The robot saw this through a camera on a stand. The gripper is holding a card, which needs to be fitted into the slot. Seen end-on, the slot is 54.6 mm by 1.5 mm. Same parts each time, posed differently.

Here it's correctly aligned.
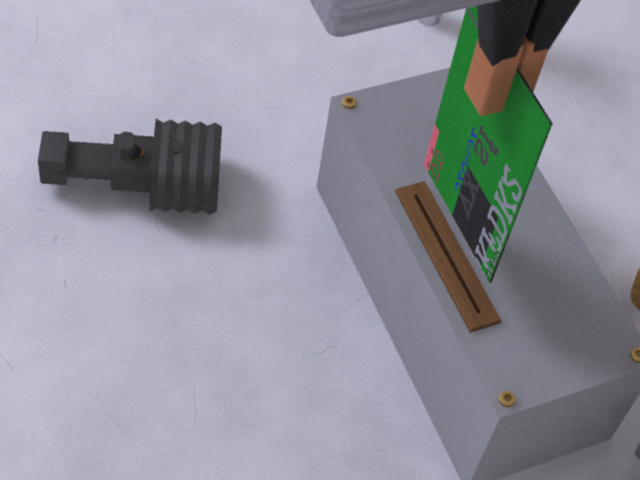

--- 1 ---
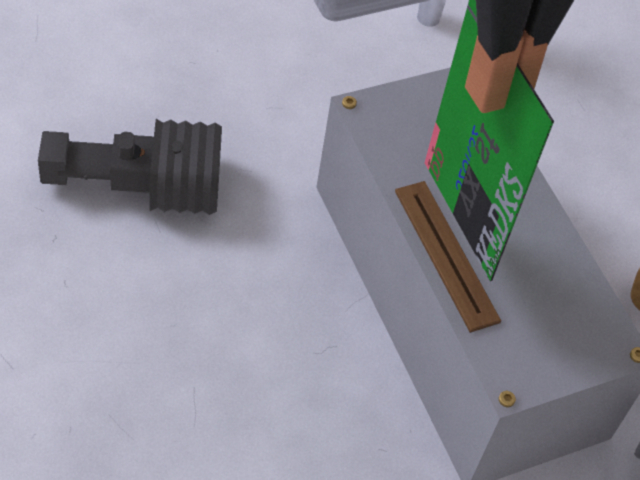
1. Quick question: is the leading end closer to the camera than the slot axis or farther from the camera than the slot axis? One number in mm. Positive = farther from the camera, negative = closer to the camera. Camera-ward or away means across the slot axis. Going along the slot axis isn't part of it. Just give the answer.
0.1
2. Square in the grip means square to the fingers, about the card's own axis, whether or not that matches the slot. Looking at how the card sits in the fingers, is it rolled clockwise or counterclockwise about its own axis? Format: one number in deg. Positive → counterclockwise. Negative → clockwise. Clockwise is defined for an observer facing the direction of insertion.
0
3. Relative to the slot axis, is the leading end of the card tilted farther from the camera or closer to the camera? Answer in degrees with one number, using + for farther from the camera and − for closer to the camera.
0

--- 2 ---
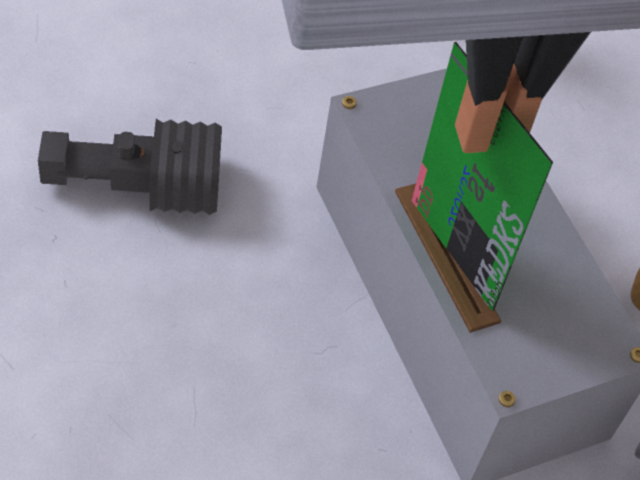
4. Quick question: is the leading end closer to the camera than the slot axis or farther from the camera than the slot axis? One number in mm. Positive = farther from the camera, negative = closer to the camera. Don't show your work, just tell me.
-1.8
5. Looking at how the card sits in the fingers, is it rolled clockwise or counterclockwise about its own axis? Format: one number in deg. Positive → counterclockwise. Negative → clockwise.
20
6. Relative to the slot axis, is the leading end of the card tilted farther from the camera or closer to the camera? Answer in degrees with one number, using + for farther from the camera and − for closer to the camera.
0

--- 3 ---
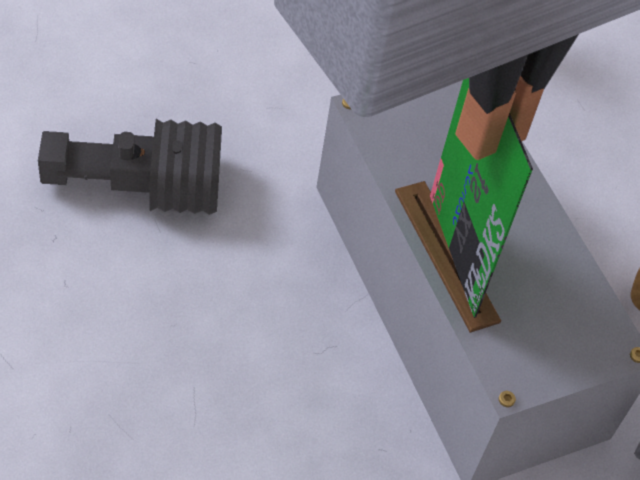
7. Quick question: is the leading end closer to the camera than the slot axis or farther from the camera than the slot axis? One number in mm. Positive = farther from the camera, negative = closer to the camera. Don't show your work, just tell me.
-2.8
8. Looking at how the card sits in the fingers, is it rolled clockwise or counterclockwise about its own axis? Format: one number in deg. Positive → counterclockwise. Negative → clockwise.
-16
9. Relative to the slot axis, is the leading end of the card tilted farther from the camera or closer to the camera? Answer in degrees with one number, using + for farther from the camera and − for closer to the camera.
0

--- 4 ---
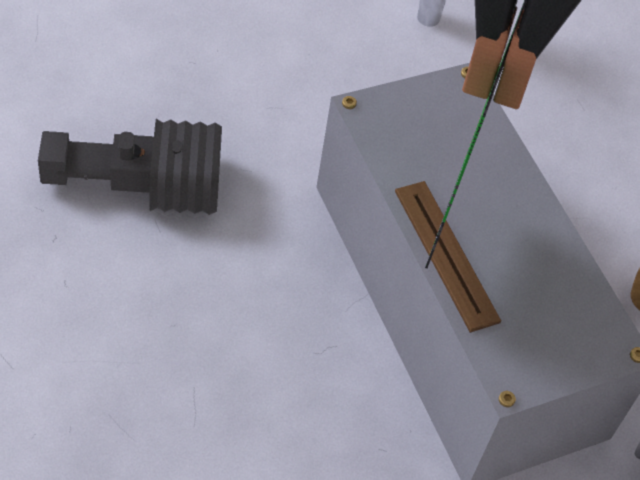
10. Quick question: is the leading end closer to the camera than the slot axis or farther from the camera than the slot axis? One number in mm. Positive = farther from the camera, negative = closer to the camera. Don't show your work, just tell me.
1.9
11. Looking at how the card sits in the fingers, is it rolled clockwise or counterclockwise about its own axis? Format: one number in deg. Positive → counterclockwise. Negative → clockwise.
0
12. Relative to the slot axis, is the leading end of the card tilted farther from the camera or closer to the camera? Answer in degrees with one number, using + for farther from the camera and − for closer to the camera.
2
